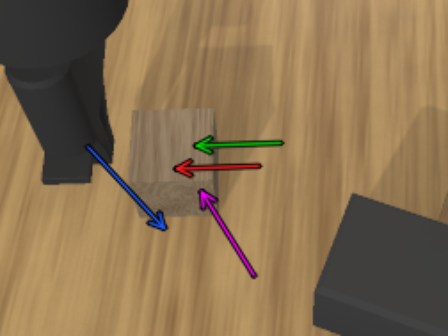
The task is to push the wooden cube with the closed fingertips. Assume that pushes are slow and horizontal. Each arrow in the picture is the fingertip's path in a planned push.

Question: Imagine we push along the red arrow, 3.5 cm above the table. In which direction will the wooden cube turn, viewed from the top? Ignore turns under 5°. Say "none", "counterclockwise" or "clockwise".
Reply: clockwise
